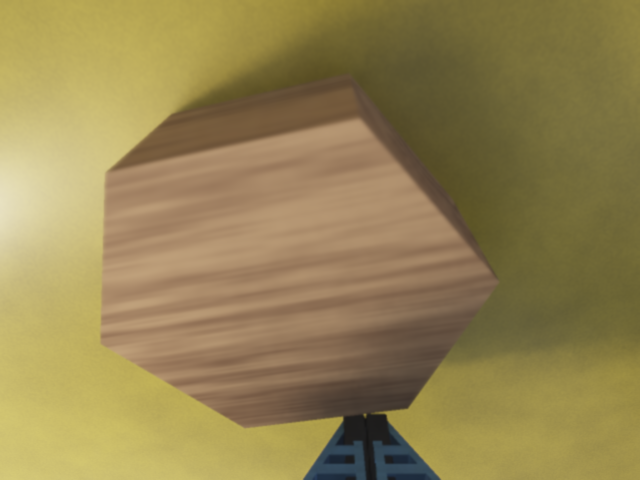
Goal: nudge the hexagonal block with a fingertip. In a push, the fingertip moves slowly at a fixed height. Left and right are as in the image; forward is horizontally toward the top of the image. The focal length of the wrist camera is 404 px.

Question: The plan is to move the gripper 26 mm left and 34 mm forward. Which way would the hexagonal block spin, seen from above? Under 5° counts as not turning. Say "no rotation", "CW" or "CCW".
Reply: CW

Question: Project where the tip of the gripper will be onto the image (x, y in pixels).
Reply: [266, 346]
